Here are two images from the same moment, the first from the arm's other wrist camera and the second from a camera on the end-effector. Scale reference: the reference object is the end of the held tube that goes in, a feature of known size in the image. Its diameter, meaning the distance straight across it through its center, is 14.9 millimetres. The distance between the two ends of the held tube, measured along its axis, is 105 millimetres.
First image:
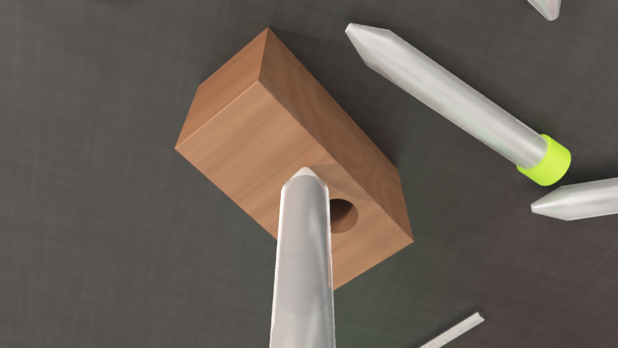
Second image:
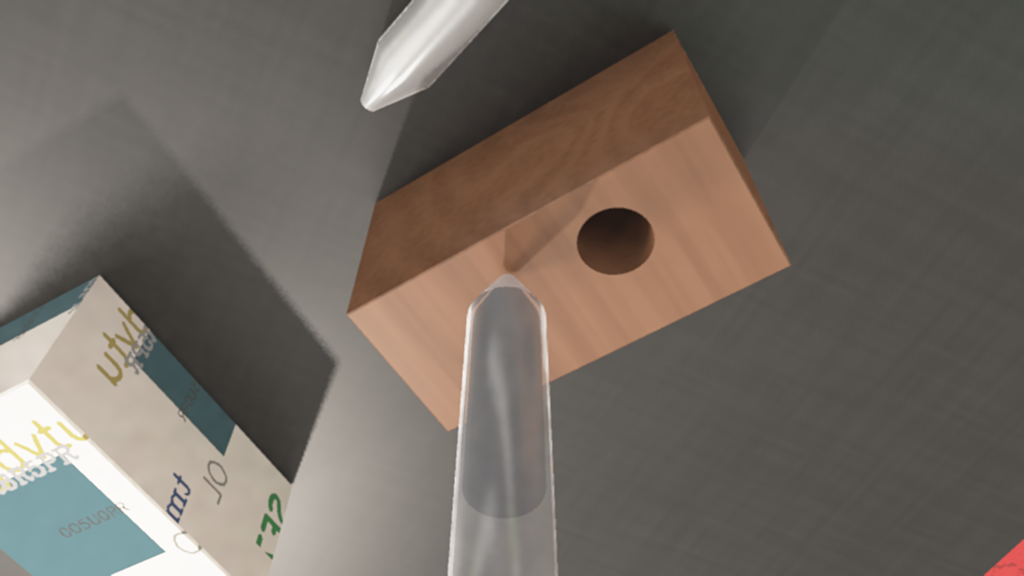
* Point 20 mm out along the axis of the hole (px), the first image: (338, 253)
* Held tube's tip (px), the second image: (507, 281)
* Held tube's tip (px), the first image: (305, 171)
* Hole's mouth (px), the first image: (336, 216)
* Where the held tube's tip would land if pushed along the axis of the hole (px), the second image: (507, 275)
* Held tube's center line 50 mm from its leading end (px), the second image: (504, 452)
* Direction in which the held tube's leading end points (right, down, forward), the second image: [0.00, -0.54, 0.84]
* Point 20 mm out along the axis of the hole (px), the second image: (625, 297)
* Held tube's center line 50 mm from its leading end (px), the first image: (303, 275)
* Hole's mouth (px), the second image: (615, 241)
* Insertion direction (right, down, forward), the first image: [0.00, -0.54, 0.84]
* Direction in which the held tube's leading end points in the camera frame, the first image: [0.00, -0.54, 0.84]

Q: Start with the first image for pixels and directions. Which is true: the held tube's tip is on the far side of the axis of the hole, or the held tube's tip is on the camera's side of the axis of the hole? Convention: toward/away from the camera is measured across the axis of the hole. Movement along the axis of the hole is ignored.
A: Camera's side

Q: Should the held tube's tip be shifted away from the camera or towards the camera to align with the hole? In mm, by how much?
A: Away, 20.4 mm
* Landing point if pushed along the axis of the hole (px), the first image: (305, 168)
